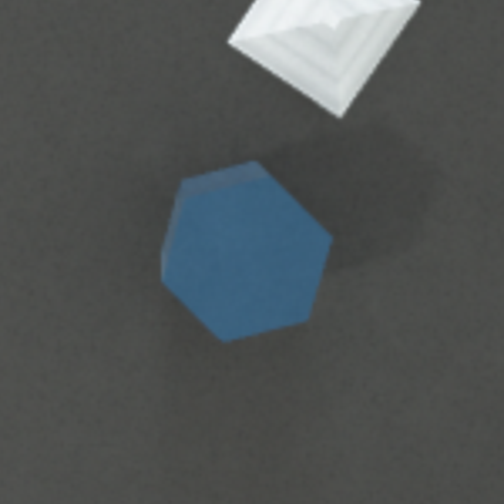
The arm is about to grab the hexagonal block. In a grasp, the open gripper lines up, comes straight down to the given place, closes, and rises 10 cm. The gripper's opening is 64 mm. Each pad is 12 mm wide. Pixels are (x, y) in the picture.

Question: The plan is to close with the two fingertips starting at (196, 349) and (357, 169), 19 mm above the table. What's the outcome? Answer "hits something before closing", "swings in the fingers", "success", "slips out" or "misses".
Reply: success
